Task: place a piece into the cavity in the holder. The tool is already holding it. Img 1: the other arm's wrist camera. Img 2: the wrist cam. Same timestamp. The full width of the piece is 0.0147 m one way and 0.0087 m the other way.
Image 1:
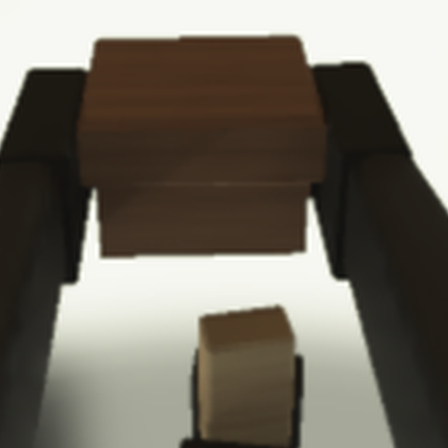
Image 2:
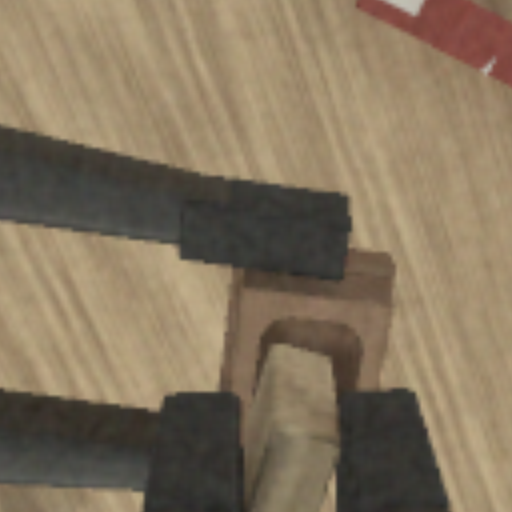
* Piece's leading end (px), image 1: [246, 325]
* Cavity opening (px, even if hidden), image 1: [200, 208]
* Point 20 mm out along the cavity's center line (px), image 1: [201, 305]
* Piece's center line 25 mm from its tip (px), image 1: [244, 432]
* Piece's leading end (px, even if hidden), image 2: [286, 394]
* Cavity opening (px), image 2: [305, 385]
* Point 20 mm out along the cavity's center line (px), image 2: [310, 442]
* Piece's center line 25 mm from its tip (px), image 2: [291, 483]
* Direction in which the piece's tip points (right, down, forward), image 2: [-0.01, -0.42, 0.91]
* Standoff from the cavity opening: 20.2 mm
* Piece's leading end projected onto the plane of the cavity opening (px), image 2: [284, 340]
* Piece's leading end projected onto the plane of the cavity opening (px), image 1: [248, 225]
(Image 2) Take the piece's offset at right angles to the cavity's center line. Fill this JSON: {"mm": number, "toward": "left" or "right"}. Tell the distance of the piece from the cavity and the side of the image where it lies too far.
{"mm": 2.9, "toward": "left"}
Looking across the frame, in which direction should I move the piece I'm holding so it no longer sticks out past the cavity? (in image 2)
To the right.
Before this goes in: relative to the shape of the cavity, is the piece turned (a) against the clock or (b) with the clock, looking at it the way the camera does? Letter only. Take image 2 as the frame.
b
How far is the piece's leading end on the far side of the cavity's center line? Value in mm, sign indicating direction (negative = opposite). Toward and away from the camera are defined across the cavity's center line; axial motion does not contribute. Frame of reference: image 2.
-7.9
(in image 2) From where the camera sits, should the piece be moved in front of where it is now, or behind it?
behind
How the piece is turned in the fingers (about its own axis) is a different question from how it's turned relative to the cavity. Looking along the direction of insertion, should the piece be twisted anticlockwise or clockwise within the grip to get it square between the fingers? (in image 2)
anticlockwise
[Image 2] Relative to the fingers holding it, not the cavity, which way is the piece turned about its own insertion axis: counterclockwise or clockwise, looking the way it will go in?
Clockwise
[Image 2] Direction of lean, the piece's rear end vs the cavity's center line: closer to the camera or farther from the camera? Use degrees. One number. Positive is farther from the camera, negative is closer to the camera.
0
